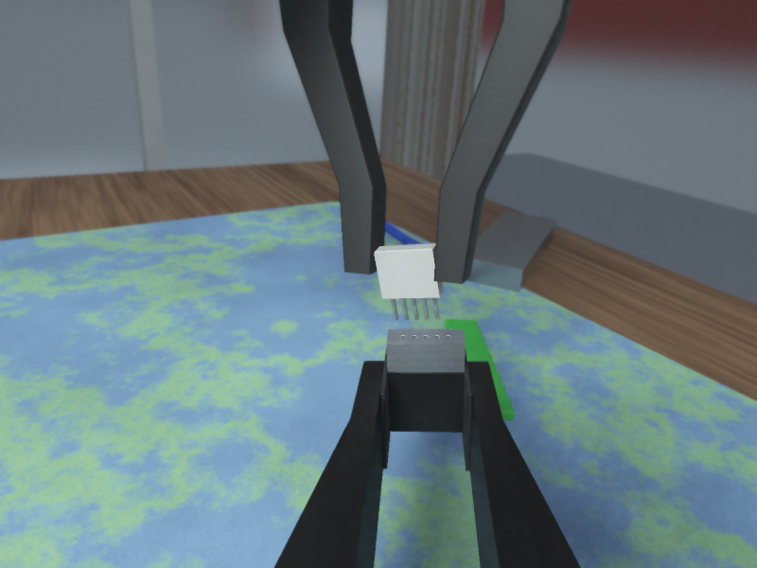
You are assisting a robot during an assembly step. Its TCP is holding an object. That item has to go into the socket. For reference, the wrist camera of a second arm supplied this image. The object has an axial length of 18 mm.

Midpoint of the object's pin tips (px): (416, 319)
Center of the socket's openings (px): (425, 336)
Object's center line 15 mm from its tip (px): (406, 260)
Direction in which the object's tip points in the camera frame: [0.18, 0.91, 0.38]
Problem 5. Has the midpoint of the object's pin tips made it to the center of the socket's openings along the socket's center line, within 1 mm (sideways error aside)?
Yes
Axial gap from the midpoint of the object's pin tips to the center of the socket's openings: 0.9 mm
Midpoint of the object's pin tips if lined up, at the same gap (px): (425, 333)
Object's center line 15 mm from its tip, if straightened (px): (416, 259)
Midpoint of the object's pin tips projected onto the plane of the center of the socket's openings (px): (416, 322)
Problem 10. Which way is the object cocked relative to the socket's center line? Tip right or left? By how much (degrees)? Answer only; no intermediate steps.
Right, 8 deg
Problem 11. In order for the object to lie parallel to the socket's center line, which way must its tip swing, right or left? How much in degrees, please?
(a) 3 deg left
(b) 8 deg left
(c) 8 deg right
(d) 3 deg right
b
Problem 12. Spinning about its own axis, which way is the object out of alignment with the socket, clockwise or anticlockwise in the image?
It's out clockwise.
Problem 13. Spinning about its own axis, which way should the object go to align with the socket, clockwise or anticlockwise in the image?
It should go anticlockwise.
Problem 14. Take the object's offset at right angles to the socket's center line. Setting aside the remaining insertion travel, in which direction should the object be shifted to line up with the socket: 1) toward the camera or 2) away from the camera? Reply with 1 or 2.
1
